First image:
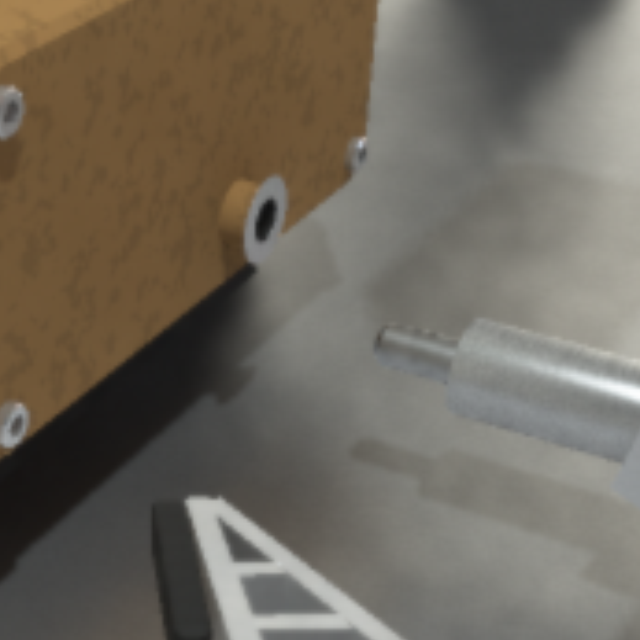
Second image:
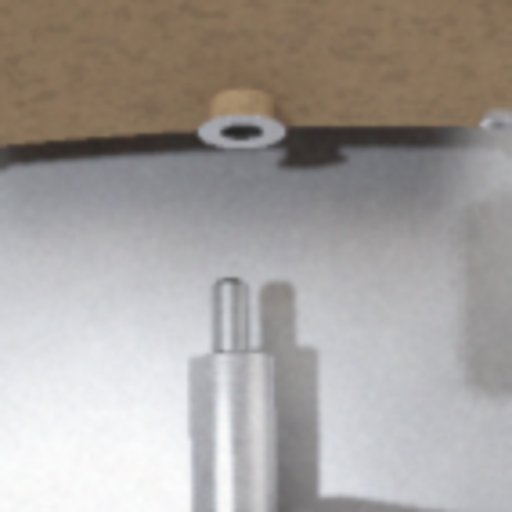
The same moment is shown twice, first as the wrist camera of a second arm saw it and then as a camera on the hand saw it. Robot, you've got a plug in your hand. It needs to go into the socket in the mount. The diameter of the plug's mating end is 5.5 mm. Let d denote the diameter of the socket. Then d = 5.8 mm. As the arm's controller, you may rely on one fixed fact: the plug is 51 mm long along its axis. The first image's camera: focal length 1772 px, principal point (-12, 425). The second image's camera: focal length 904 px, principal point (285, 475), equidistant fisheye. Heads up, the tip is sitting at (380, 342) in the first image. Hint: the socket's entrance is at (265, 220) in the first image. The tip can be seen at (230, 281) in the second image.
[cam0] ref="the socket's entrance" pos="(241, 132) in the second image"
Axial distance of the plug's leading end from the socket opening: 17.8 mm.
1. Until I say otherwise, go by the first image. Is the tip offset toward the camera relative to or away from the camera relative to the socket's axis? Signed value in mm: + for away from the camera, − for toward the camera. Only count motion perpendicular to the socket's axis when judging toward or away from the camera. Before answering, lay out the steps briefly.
The first image: tip at (380, 342), socket at (265, 220)
The second image: tip at (230, 281), socket at (241, 132)
Let g be the gap along the axis, d the offset away from the first image's camera, and s the offset downward in the first image
s ≈ 10.8 mm
In the first image it looks 17.4 mm out along the axis: 0.92 g + 0.4 d - 0.01 s = 17.4
In the second image it looks -1.8 mm across the axis (right is positive): 0.91 d - 0.42 s = -1.8
Solving: g = 17.7 mm, d = 3.0 mm
So: 3.0
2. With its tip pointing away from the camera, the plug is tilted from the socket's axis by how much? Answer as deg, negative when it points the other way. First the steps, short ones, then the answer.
If it were straight, the plug would be seen about 71° from end-on
It's seen about 71° from end-on
Its tail end leans 71 - 71 = 0°
So: 0
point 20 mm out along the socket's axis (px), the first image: (415, 258)
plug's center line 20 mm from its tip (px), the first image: (539, 386)
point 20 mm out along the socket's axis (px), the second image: (243, 277)
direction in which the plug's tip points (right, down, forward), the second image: [-0.02, -1.00, 0.02]
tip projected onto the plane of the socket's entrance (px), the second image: (229, 162)
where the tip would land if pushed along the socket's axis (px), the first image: (251, 305)
